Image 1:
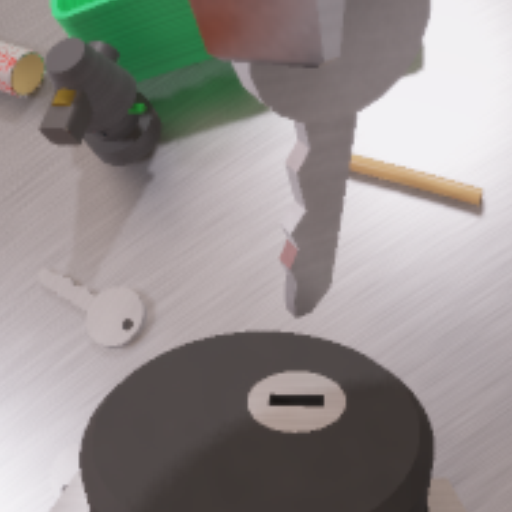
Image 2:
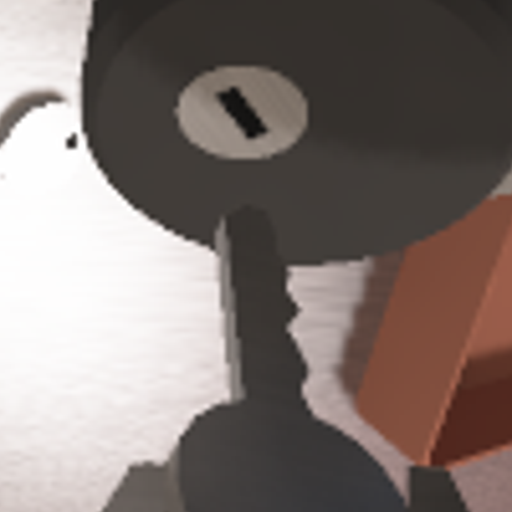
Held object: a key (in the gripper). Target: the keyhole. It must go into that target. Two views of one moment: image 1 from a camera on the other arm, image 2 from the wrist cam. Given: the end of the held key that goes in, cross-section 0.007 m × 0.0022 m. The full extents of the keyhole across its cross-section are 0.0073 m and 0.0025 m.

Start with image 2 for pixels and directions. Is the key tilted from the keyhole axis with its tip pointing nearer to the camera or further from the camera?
Further
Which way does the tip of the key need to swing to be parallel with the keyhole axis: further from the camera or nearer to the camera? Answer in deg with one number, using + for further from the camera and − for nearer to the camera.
-10
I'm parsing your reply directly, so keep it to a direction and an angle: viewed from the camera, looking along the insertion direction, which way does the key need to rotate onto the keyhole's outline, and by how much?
clockwise 36°
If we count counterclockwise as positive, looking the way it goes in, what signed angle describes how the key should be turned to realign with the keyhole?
-36°
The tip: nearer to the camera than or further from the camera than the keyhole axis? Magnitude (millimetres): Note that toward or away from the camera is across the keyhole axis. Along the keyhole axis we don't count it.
Nearer, 1.2 mm
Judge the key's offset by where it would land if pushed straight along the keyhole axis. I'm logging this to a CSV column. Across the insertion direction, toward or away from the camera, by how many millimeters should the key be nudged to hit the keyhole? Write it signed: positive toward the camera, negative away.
-1.2
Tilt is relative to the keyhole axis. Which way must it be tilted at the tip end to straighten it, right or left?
right
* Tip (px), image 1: (298, 310)
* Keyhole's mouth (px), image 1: (296, 400)
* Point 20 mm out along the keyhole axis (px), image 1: (295, 267)
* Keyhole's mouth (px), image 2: (242, 113)
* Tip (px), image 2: (251, 216)
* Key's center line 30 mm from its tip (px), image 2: (281, 453)
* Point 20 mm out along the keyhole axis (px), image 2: (235, 264)
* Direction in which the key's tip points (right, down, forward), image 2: [-0.14, -0.75, 0.64]
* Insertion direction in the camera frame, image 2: [-0.02, -0.85, 0.52]
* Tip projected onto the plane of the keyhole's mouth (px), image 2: (256, 105)
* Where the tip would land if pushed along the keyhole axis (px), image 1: (298, 408)
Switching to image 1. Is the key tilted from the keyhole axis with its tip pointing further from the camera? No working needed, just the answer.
Yes
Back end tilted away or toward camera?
toward
